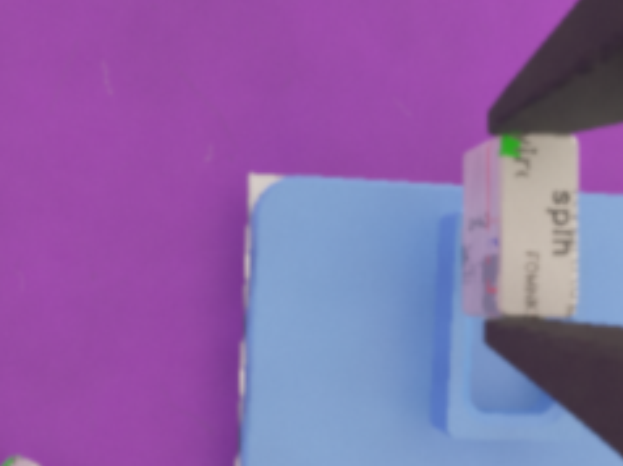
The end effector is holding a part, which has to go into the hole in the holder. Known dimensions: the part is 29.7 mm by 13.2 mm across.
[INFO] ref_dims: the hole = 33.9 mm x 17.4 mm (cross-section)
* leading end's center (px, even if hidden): (497, 234)
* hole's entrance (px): (519, 326)
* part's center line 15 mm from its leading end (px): (525, 228)
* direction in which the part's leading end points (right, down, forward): [-0.17, 0.03, 0.99]
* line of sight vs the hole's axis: 19 degrees
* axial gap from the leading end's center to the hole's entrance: 13.0 mm
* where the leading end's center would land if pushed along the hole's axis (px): (476, 236)
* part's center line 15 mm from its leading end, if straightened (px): (525, 231)

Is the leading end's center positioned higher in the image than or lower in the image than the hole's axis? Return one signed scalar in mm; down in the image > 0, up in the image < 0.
-16.9

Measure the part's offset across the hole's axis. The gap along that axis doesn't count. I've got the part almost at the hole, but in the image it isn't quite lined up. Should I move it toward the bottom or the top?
bottom

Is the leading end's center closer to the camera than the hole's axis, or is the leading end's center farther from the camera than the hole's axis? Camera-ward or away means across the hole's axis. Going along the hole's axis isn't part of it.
closer

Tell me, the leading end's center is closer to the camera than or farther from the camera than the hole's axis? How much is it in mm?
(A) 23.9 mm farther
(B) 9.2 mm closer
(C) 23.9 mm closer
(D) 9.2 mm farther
B

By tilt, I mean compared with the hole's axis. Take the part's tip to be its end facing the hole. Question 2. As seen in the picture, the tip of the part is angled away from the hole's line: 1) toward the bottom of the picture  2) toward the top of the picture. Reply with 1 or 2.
1

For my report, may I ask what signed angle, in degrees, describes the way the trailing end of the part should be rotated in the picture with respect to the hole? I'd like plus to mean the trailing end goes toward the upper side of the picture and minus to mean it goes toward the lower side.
-2°

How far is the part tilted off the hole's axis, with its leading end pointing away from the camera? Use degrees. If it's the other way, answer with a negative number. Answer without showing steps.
0
